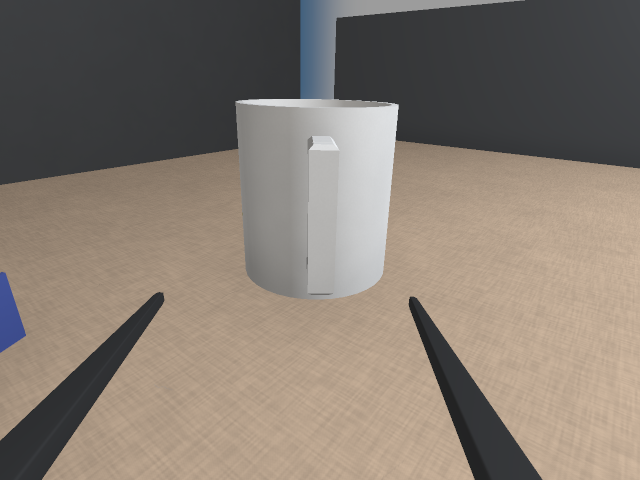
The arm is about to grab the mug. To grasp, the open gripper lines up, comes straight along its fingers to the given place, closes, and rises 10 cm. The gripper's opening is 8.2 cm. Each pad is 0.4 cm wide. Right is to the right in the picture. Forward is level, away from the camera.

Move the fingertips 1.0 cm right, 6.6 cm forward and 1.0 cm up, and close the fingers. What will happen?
It's held firmly, and lifts cleanly.

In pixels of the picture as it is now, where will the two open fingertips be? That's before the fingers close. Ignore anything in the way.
(233, 207) and (402, 211)

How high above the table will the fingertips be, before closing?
5.2 cm
